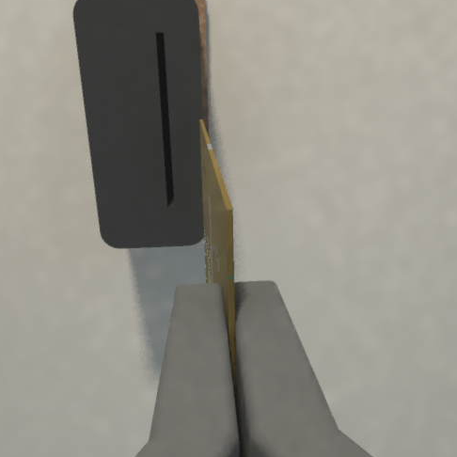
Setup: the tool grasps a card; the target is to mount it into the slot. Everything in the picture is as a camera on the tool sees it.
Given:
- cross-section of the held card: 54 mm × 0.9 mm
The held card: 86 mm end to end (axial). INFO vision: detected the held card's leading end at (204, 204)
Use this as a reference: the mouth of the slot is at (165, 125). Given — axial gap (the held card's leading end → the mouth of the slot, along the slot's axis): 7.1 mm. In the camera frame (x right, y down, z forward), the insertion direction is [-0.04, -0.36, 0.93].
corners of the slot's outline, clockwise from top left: (155, 32), (163, 32), (174, 207), (167, 207)
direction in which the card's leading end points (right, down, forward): [-0.07, -0.29, 0.95]
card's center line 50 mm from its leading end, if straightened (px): (209, 289)
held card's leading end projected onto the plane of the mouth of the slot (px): (203, 196)
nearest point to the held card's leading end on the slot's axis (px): (164, 131)

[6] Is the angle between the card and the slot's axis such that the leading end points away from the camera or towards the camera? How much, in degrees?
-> away, 4.4°

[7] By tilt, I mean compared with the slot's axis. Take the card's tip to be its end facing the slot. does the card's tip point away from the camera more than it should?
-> yes

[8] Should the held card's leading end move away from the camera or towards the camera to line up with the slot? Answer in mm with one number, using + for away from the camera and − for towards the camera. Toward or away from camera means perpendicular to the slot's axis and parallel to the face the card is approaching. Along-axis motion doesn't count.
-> -23.2

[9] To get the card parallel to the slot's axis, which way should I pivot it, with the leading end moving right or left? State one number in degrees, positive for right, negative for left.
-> 1.3
